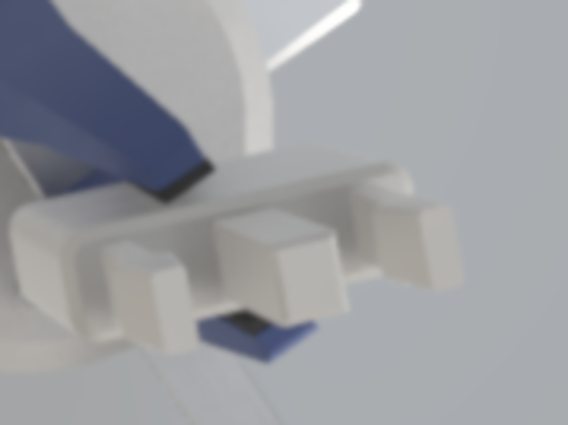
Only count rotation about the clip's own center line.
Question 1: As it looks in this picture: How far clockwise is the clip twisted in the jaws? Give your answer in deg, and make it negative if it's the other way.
23

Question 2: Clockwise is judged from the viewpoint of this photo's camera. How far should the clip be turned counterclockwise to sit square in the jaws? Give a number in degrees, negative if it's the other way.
23

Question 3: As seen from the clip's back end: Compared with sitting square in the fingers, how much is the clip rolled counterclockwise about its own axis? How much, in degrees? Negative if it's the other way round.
23
